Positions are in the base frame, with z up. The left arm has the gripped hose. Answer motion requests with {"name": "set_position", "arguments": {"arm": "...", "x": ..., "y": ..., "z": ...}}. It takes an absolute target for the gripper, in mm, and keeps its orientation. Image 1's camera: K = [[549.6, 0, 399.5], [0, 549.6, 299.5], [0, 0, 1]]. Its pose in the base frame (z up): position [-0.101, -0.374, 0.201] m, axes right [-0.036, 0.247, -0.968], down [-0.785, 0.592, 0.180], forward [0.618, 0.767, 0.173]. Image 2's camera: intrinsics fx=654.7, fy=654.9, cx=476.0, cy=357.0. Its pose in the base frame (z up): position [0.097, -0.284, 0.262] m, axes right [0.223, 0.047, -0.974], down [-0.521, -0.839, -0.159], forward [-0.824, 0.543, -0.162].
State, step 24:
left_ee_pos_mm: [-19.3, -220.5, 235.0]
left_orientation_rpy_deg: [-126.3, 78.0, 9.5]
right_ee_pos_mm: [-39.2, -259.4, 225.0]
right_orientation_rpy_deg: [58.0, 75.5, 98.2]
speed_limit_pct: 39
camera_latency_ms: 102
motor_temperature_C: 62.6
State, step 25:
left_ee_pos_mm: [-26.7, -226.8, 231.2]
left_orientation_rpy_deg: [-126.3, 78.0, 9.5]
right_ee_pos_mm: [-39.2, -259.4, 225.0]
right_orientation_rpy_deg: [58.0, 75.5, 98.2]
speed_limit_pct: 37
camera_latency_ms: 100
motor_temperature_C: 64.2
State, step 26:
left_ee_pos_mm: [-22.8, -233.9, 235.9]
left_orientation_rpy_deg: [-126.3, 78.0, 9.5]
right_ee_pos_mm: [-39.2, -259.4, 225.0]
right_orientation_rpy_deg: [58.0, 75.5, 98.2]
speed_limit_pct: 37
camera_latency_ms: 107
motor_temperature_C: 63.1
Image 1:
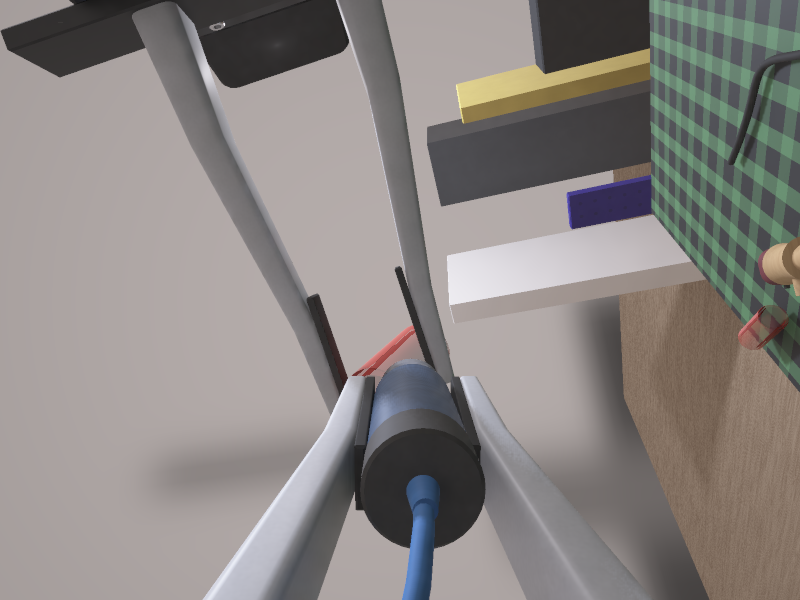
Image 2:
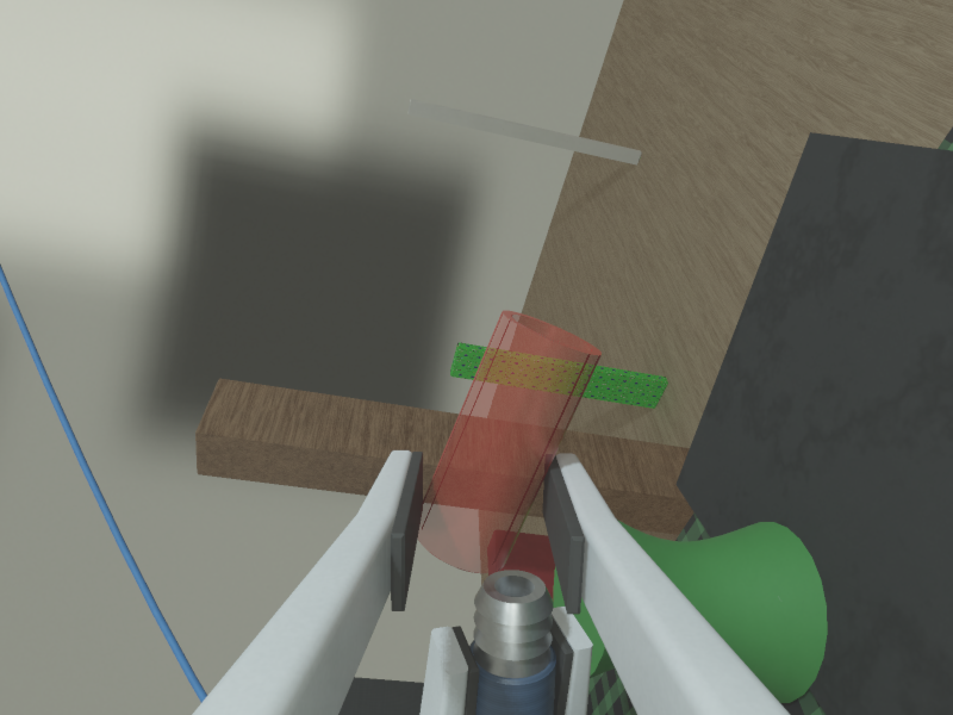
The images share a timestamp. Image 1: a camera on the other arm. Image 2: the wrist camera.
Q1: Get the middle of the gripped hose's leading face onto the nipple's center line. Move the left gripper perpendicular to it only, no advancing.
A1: {"name": "set_position", "arguments": {"arm": "left", "x": -18.4, "y": -235.7, "z": 225.6}}

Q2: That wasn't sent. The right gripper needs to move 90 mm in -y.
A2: {"name": "set_position", "arguments": {"arm": "right", "x": -39.2, "y": -349.4, "z": 225.0}}

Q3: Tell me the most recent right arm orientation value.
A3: [58.0, 75.5, 98.2]
